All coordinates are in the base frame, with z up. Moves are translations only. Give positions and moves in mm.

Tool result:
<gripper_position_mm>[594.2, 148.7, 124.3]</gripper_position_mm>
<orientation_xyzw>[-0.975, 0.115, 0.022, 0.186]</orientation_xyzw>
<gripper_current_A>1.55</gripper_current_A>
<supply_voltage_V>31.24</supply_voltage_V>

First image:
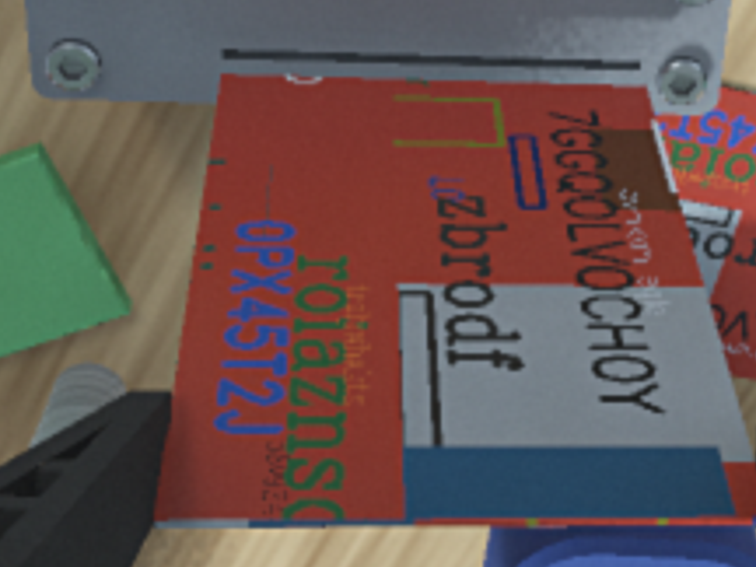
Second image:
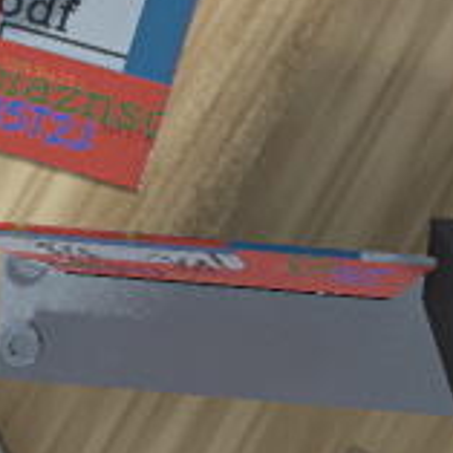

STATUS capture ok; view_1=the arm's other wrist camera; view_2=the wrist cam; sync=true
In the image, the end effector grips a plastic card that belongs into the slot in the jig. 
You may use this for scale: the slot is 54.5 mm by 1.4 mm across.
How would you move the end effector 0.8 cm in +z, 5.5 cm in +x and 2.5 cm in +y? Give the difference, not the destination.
[55.0, 25.0, 8.0]

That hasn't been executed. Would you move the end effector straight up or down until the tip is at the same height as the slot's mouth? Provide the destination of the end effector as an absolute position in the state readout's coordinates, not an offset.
[594.2, 148.7, 117.7]
